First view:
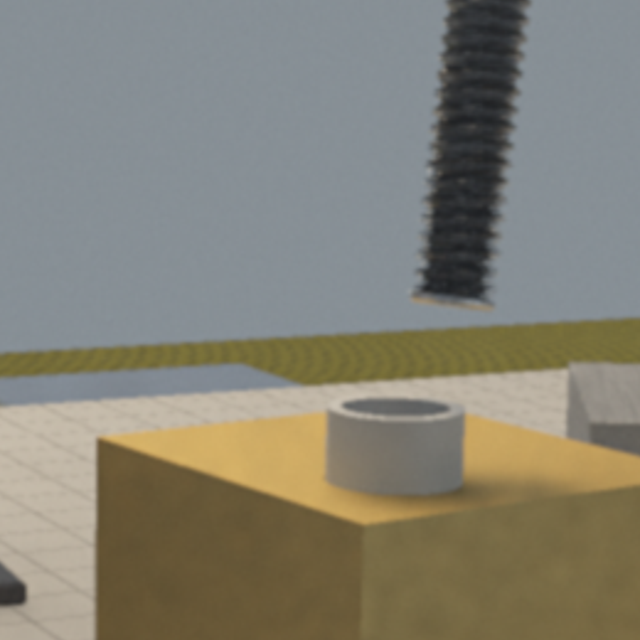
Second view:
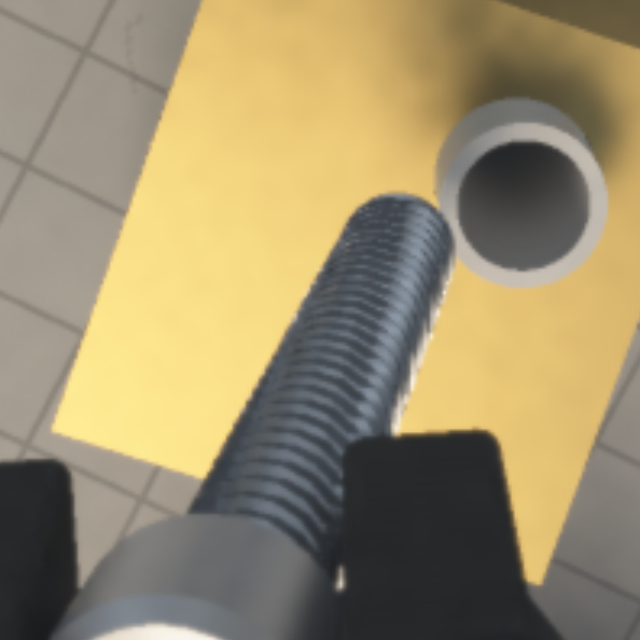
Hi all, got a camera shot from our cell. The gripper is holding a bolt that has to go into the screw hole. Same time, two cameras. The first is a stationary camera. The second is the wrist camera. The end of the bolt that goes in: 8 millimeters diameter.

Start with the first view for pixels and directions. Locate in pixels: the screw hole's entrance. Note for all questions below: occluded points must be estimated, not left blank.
(395, 407)

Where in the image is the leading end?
(452, 306)

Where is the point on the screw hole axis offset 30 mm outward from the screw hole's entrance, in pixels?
(406, 57)

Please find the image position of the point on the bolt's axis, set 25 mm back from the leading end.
(485, 28)

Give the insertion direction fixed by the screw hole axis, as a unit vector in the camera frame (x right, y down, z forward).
[-0.02, 0.99, 0.16]

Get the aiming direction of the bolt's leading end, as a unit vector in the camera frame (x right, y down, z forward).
[-0.12, 0.99, 0.00]

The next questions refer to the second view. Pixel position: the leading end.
(399, 246)

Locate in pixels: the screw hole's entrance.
(523, 205)

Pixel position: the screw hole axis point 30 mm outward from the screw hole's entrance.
(576, 378)

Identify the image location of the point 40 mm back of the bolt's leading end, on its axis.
(261, 553)

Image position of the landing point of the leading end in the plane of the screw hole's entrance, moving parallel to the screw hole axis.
(396, 208)

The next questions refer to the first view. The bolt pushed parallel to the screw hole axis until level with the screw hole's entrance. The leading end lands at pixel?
(449, 393)

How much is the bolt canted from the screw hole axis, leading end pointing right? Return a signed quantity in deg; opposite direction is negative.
-4.9

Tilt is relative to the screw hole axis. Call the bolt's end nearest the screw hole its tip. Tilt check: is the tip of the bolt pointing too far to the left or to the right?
left

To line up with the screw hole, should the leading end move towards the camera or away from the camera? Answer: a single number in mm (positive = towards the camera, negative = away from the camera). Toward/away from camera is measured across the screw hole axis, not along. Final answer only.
+8

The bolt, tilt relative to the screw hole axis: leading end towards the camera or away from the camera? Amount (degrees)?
Towards, 9.8°
